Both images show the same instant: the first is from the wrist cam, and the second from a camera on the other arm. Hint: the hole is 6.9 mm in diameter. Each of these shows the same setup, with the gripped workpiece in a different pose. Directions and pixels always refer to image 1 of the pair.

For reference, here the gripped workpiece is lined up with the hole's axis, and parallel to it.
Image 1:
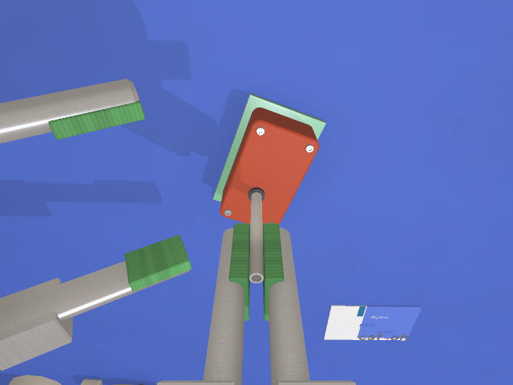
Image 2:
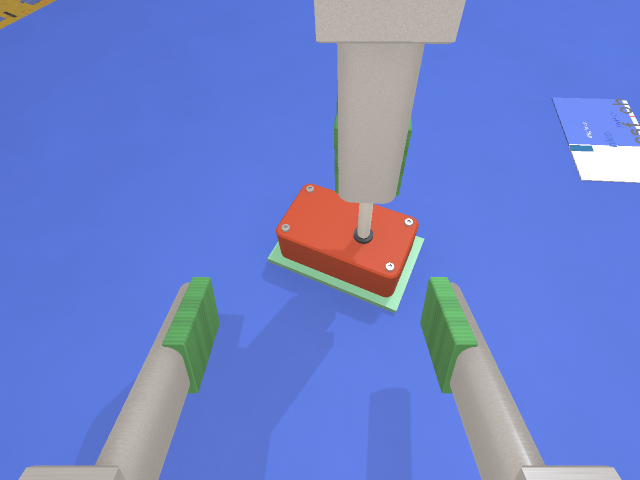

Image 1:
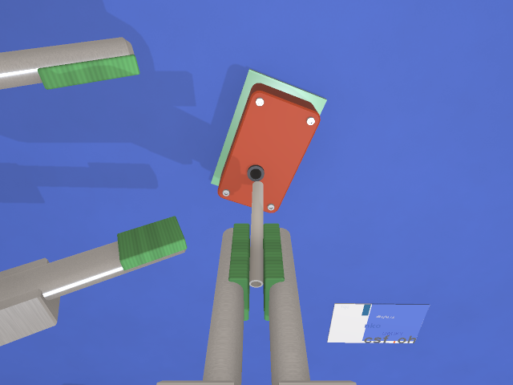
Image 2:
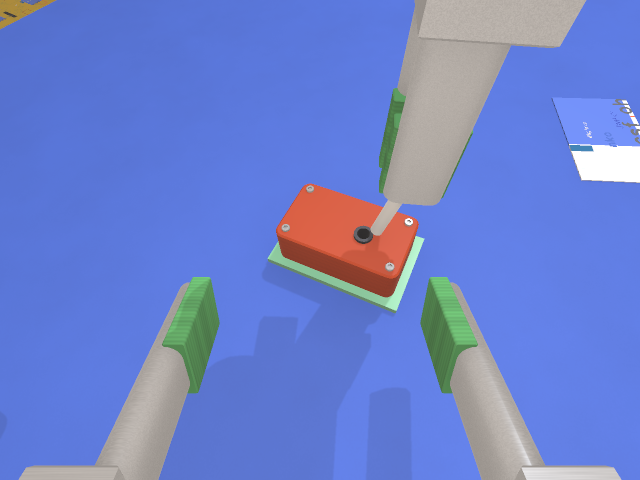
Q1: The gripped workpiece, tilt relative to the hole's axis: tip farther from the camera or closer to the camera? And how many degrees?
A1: closer, 15.1 deg
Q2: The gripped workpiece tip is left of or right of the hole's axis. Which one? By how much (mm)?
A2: right, 1.3 mm
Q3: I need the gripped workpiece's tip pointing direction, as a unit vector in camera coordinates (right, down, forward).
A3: [0.02, -0.70, 0.72]
